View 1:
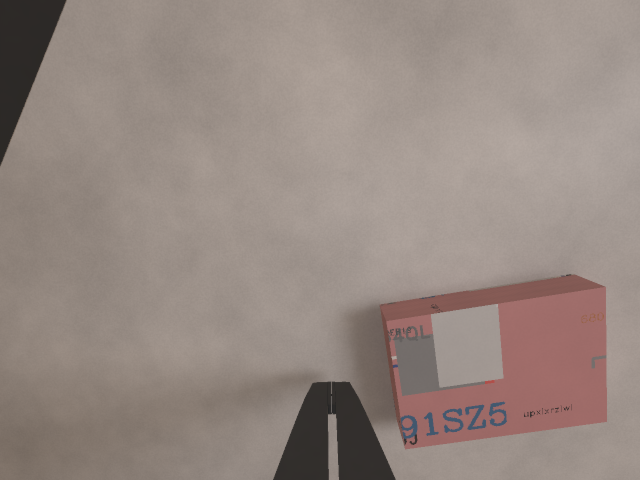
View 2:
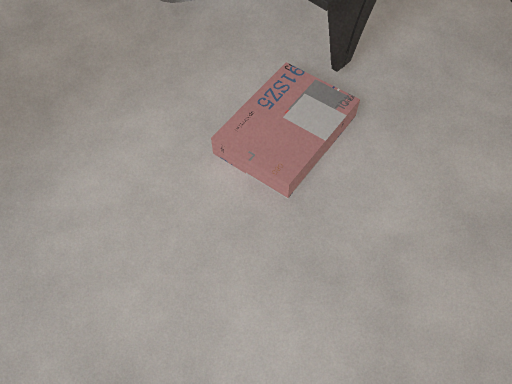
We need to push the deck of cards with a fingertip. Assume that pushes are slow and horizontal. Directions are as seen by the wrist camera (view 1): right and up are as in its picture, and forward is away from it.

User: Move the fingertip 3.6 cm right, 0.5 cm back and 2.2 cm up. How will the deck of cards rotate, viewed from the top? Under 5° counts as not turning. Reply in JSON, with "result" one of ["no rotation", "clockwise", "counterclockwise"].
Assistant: {"result": "clockwise"}

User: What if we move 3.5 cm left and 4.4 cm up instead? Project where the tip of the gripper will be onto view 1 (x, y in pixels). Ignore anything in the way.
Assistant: [255, 289]

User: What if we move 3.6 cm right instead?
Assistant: [410, 385]

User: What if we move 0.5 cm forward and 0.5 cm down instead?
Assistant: [330, 391]
